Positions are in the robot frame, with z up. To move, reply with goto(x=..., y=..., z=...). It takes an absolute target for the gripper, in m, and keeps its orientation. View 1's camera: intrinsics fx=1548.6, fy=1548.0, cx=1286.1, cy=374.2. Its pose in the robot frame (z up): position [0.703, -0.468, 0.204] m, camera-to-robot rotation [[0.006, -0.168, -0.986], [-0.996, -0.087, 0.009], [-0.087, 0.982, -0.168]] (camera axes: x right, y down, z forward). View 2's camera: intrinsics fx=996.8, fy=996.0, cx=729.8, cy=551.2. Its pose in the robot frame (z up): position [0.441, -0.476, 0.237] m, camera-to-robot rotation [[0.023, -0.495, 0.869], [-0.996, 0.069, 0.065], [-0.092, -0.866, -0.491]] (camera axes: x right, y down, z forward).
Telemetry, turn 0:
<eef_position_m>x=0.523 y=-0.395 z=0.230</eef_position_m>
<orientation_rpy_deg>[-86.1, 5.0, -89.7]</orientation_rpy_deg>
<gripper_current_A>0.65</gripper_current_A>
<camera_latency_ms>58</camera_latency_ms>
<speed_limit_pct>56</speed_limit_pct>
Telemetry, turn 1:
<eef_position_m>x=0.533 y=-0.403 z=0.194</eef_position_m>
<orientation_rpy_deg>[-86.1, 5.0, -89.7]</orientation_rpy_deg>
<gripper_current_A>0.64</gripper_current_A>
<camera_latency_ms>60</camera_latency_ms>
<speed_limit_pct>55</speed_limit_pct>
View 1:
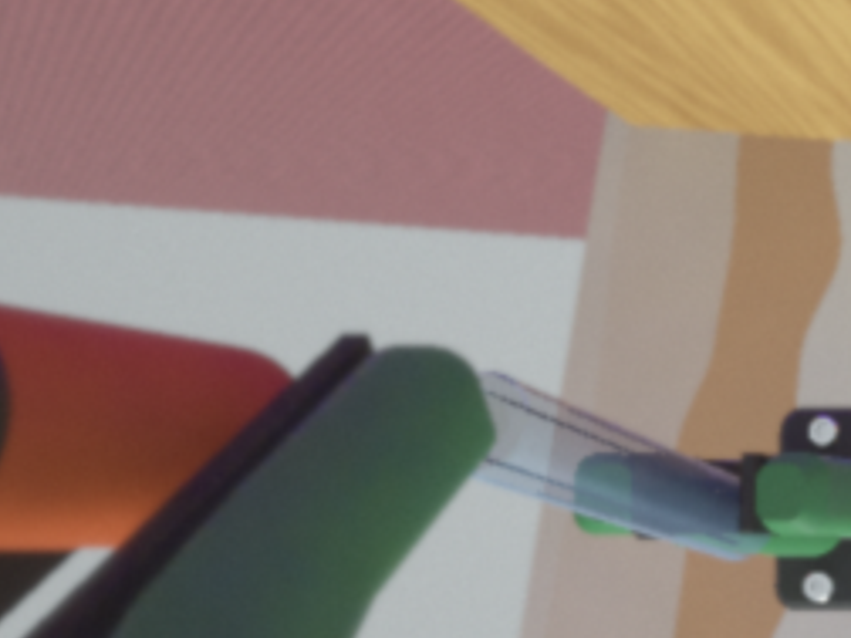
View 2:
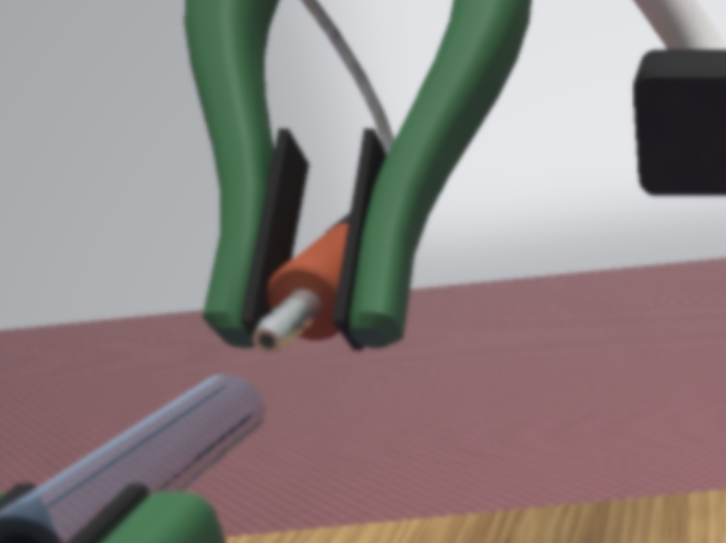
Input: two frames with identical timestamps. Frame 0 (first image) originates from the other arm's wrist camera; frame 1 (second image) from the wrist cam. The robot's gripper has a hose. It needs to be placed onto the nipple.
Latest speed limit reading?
55%
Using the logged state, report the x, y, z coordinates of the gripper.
x=0.533 y=-0.403 z=0.194
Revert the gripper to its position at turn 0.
goto(x=0.523, y=-0.395, z=0.230)
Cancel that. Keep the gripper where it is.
goto(x=0.533, y=-0.403, z=0.194)
